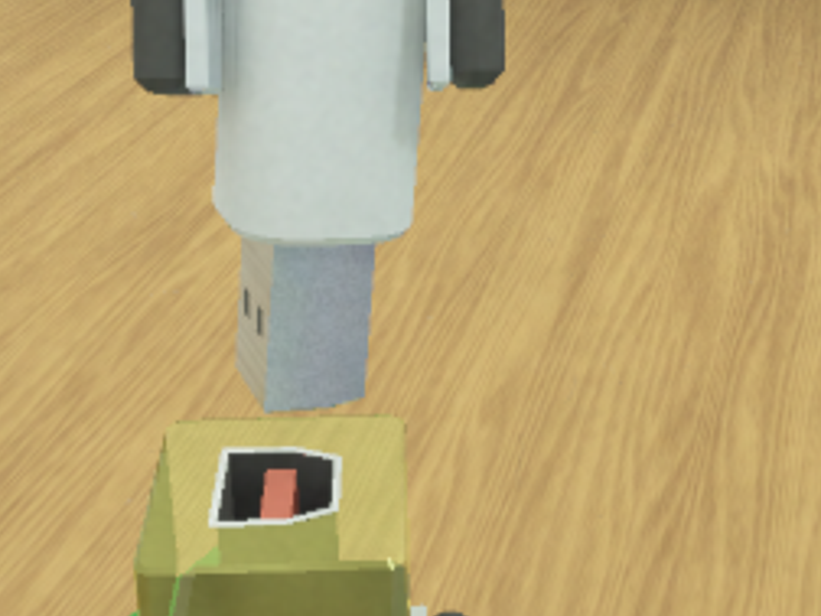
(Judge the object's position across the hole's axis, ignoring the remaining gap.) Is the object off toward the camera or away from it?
toward
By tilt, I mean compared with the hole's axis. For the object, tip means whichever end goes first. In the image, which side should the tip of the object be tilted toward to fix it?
Right
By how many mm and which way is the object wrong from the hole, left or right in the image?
2 mm right
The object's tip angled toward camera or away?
toward
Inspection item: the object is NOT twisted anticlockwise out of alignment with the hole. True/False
False
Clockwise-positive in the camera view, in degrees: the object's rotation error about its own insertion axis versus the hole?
-18.9°
